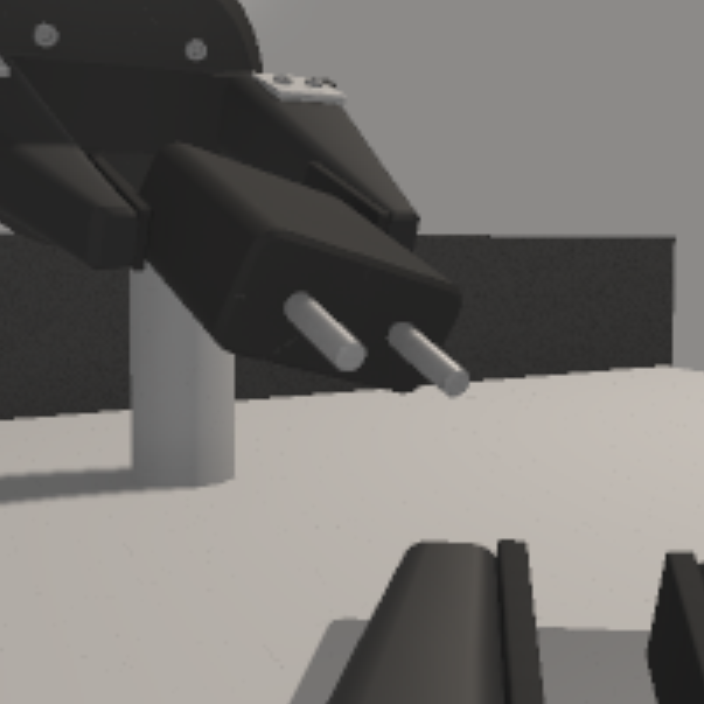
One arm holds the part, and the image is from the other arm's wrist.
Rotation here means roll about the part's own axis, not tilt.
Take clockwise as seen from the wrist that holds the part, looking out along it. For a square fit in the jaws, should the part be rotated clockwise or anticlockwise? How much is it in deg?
16° clockwise
